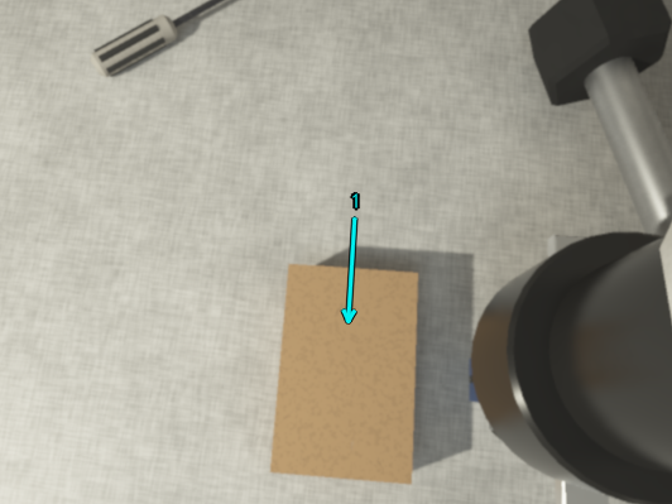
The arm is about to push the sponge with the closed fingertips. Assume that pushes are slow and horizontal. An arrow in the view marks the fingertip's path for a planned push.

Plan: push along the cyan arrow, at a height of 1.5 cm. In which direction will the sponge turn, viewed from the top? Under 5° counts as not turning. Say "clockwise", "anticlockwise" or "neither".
neither
